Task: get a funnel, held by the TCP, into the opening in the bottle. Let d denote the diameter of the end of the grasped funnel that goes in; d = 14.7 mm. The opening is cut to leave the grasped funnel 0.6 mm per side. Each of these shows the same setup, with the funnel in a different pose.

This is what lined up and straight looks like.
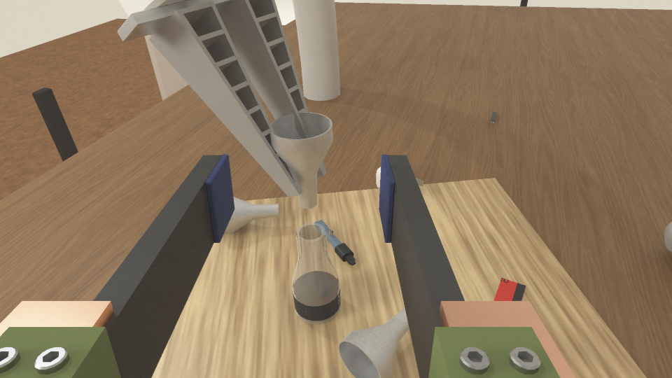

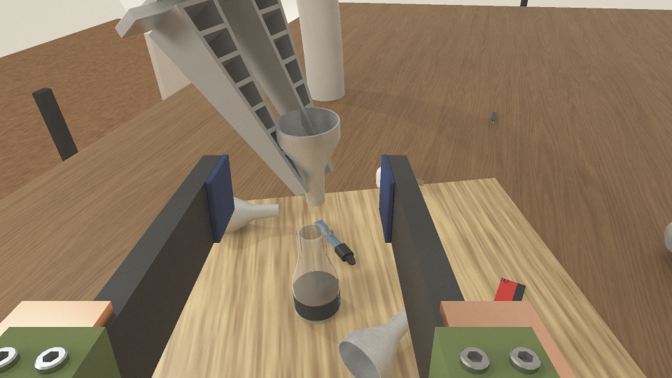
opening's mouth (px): x=310, y=232
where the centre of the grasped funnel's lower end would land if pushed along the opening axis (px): x=318, y=236
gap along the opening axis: 29.4 mm

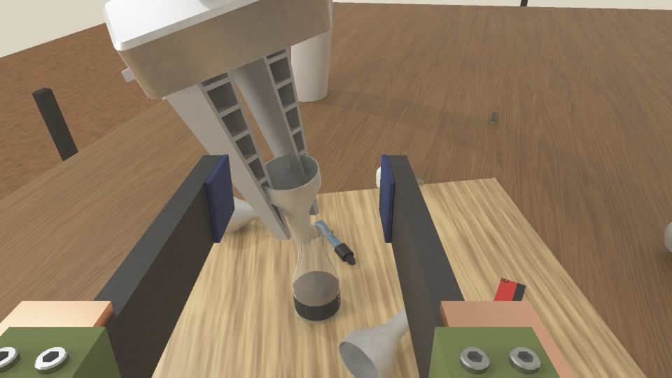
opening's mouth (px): x=310, y=232
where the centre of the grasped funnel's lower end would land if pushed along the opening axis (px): x=303, y=239
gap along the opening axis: 0.8 mm

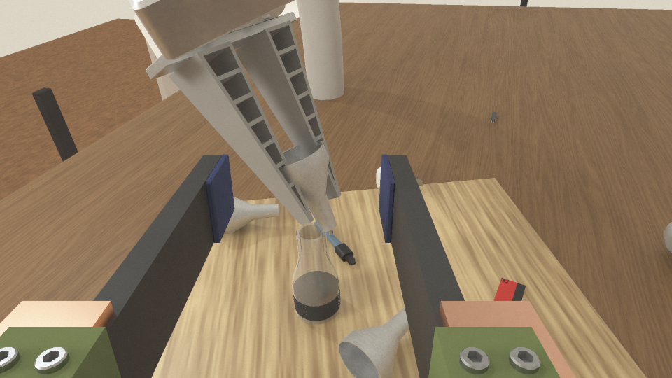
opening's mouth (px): x=310, y=232
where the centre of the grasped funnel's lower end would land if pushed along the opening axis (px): x=329, y=231
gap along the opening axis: 3.7 mm
